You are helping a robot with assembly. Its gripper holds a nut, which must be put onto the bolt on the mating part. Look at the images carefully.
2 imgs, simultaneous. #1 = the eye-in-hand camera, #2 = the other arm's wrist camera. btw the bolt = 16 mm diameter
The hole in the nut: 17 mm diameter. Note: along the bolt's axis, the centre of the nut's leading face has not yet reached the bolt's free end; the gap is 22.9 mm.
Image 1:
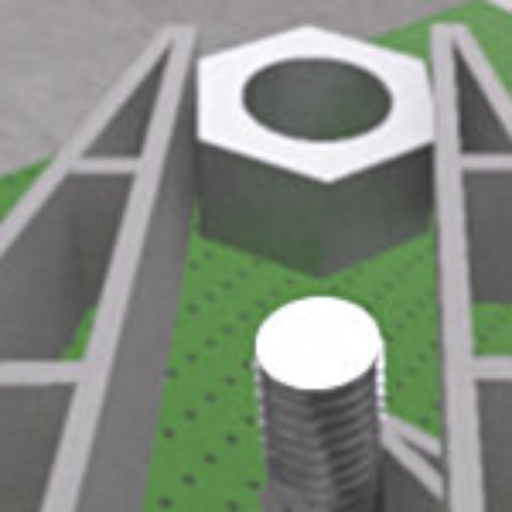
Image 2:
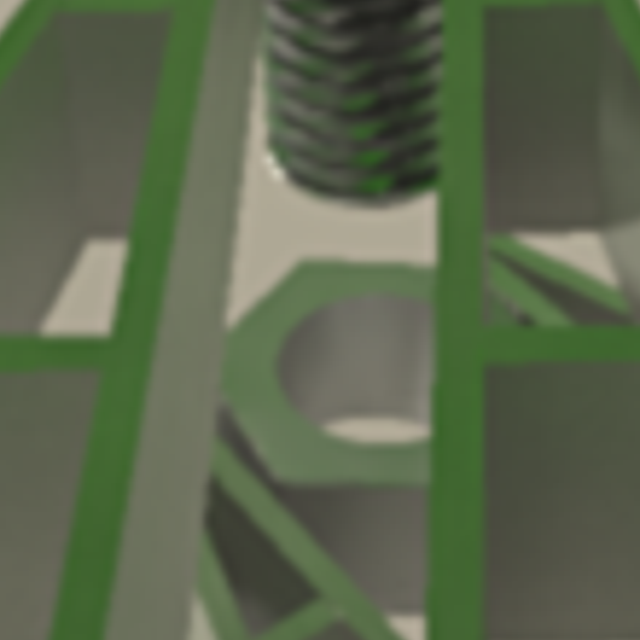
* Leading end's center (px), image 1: (310, 194)
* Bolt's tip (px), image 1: (317, 341)
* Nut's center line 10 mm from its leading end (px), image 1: (315, 124)
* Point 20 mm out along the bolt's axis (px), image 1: (311, 215)
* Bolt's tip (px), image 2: (372, 144)
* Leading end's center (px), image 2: (382, 365)
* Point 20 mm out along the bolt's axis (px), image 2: (382, 340)
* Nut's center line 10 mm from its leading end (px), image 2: (376, 459)
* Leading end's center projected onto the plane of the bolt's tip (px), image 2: (371, 143)
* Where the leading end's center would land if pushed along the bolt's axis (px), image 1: (318, 340)
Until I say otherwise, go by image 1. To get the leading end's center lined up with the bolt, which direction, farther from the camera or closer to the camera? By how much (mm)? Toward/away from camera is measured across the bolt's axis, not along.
Closer, 0.2 mm
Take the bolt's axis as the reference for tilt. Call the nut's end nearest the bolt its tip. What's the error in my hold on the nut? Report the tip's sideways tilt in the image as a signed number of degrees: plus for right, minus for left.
-5°
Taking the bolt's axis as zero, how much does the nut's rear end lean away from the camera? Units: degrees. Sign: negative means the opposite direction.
0
